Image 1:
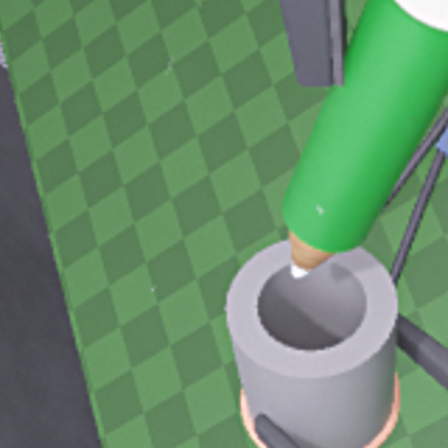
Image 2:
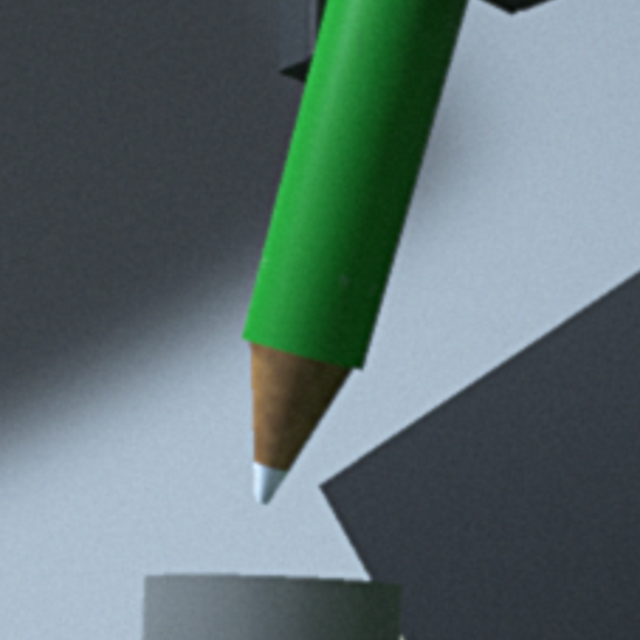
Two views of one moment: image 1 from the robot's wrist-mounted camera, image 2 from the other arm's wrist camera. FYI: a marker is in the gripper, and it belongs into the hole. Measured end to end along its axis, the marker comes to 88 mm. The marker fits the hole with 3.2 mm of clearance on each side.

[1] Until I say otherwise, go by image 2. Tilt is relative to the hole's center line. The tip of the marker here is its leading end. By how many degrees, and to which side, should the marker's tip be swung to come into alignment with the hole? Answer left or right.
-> 13 degrees, right
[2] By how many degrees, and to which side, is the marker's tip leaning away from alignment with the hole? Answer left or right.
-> 13 degrees, left
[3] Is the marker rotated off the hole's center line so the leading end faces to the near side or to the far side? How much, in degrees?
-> Far side, 14°
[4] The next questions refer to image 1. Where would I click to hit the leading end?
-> [297, 274]
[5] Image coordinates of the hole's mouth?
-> [312, 304]
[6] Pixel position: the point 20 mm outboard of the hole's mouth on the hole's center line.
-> [306, 249]
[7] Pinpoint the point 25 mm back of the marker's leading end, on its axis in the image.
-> [331, 204]
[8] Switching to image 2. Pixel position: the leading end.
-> [262, 502]
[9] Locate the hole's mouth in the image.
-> [272, 581]
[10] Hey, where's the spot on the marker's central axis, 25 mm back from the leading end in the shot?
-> [308, 329]
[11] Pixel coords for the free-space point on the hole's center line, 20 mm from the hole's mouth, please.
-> [278, 442]
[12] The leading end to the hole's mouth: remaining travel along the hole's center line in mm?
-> 11.5 mm
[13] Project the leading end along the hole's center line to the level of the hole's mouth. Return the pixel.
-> [258, 581]
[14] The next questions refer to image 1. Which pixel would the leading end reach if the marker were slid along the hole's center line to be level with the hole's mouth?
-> [300, 304]
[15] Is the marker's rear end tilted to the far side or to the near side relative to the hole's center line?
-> Near side
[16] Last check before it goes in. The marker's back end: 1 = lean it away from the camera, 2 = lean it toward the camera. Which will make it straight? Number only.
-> 1
